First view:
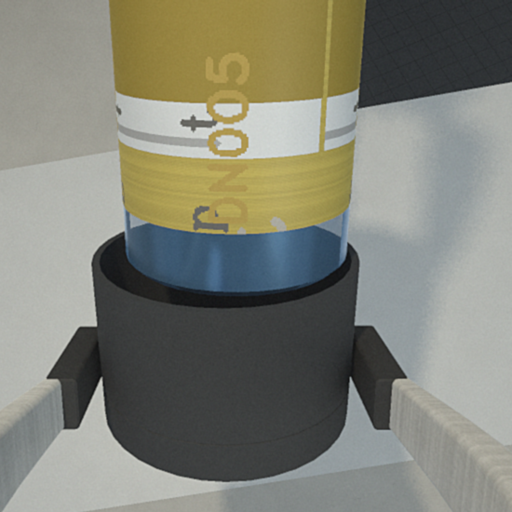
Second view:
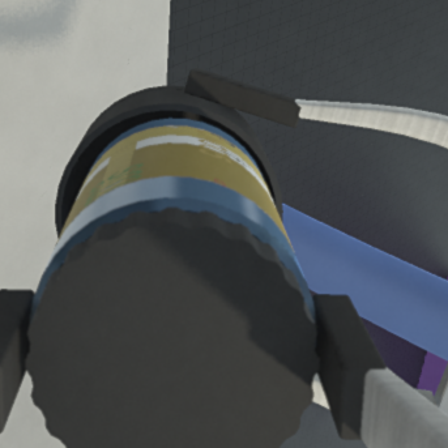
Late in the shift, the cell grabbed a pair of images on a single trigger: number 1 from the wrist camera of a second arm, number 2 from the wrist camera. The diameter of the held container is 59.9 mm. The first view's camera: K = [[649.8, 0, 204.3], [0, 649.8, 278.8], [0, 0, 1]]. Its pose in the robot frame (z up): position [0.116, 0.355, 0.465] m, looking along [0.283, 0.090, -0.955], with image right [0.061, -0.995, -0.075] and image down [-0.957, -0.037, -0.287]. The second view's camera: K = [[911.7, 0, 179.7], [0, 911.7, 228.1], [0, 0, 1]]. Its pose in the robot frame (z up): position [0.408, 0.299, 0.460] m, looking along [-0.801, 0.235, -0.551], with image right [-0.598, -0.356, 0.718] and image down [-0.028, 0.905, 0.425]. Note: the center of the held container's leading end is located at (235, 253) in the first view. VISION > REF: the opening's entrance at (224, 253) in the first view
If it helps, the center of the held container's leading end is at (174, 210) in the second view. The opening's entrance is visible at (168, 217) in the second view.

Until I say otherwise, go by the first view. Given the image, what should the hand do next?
It's lined up and straight, so slide it straight in.
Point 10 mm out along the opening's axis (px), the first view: (224, 219)
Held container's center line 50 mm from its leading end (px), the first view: (236, 64)
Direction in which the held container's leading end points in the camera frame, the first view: [0.02, 0.92, 0.40]
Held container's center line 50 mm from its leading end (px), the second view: (174, 256)
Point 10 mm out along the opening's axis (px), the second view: (168, 225)
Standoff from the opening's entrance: 0.0005 m
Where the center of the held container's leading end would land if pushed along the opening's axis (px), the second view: (174, 209)
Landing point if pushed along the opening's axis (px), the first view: (235, 255)
